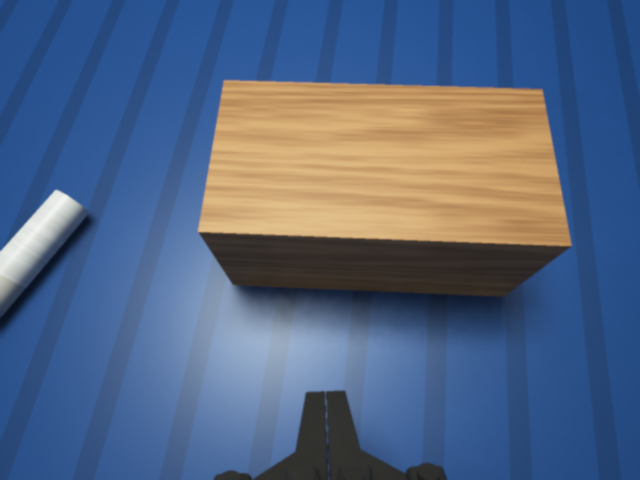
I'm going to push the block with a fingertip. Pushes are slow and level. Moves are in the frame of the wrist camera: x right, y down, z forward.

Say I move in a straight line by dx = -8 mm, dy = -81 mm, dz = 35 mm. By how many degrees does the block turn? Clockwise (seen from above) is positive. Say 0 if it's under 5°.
34

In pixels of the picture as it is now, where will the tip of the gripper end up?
(302, 148)

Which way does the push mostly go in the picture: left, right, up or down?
up

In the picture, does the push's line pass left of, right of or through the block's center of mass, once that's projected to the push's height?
Left of it
